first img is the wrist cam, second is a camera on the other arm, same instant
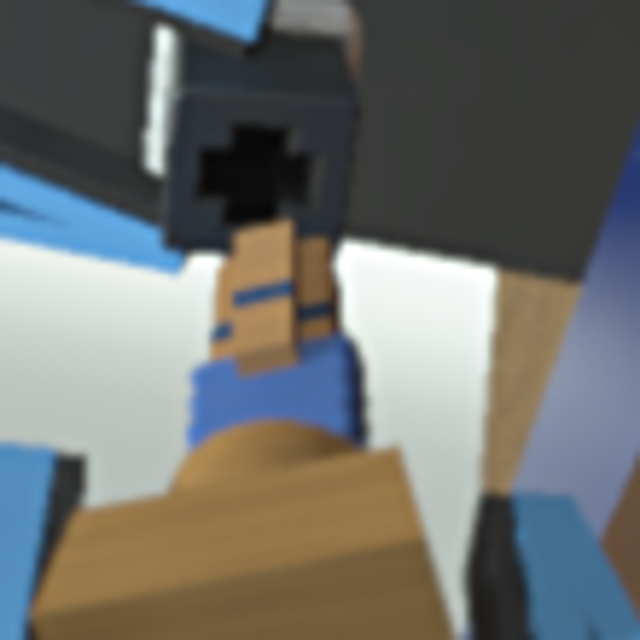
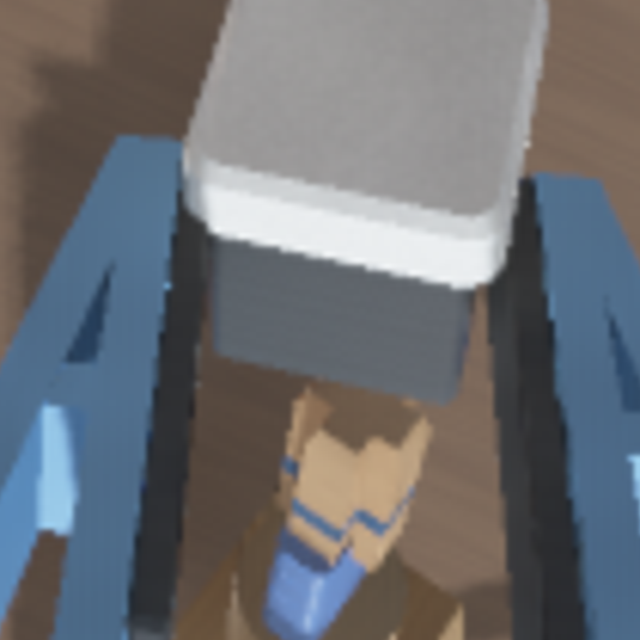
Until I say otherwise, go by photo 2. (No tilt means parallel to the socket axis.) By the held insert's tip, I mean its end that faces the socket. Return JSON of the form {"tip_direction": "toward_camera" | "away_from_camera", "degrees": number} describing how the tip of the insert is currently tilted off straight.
{"tip_direction": "away_from_camera", "degrees": 2}

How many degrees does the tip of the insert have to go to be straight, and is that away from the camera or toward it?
2°, toward the camera

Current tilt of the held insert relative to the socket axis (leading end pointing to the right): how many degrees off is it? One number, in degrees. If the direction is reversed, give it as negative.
4

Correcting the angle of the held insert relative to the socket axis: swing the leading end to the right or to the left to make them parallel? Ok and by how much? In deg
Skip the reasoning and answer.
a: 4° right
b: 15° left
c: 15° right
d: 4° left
d

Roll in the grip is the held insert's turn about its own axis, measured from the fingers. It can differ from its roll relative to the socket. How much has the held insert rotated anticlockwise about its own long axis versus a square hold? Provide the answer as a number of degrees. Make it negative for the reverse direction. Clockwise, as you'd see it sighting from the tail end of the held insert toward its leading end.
21

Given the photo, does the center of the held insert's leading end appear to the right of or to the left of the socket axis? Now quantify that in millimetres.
Right, 2 mm

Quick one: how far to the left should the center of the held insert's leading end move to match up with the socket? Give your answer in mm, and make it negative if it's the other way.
2

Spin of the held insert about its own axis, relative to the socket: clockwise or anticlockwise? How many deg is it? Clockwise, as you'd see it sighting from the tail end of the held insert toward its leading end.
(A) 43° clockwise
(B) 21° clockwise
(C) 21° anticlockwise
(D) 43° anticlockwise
C

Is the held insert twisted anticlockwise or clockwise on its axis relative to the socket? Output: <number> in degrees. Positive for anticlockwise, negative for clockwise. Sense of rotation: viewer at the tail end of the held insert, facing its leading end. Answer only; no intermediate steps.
21
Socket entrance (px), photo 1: (258, 180)
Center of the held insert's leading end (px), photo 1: (279, 266)
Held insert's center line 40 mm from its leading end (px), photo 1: (277, 586)
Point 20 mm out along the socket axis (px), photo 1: (266, 282)
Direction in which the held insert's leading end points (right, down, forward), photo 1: [0.05, -0.49, 0.87]
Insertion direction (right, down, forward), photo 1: [0.00, -0.43, 0.90]
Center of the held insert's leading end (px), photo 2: (366, 404)
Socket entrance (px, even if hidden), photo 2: (356, 274)
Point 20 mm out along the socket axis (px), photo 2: (345, 411)
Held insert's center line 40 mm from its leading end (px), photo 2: (312, 624)
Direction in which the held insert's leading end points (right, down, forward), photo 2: [0.11, -0.71, -0.70]
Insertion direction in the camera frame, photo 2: [0.03, -0.70, -0.72]
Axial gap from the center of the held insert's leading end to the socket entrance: 20 mm
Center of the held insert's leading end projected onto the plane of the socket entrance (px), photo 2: (379, 267)
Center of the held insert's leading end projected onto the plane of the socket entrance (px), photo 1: (270, 166)

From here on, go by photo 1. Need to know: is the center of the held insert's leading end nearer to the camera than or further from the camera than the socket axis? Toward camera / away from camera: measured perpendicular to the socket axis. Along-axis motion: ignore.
Nearer
